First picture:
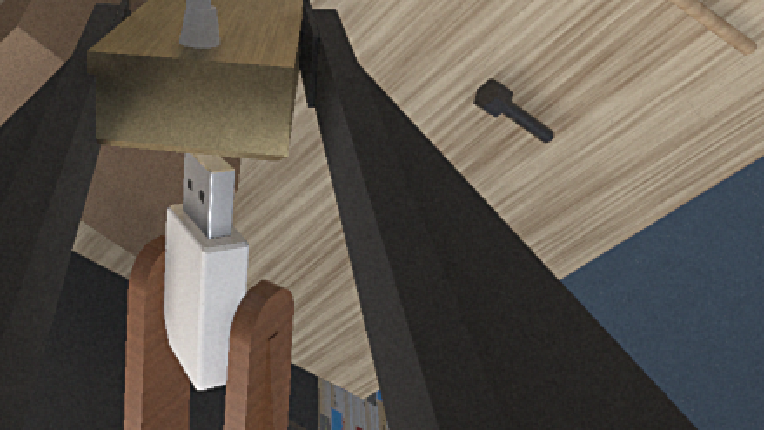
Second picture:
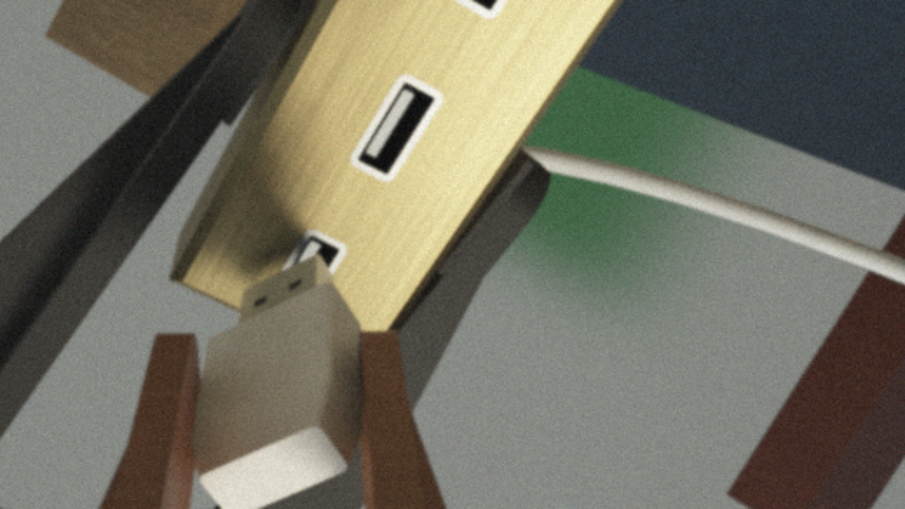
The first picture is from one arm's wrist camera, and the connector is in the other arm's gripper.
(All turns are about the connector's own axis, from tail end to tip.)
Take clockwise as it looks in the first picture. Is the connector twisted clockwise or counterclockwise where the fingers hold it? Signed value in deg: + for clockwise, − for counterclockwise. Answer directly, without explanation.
29

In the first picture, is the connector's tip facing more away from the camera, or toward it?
toward

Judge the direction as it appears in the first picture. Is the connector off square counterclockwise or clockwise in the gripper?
clockwise
